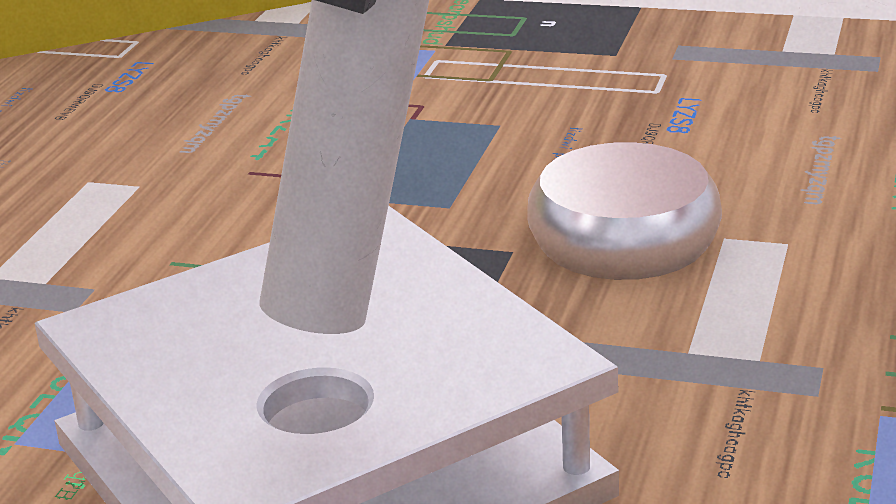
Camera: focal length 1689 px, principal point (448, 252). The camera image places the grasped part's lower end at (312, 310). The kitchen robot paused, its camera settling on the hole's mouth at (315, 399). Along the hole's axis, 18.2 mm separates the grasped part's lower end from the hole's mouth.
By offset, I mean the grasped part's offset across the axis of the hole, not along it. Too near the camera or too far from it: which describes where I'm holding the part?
Too near the camera.

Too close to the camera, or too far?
Too close.

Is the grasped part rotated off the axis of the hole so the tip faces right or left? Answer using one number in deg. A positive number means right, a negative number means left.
-15

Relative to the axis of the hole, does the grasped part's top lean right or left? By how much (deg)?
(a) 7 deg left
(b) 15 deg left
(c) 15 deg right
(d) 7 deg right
c

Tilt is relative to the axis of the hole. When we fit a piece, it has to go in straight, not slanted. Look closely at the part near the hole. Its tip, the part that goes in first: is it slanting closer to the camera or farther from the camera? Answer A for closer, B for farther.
A
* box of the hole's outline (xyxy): [262, 370, 367, 430]
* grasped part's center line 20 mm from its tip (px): (333, 199)
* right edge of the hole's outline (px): (367, 393)
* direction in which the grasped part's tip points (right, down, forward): [-0.20, 0.92, 0.35]
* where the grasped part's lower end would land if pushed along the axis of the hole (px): (322, 401)
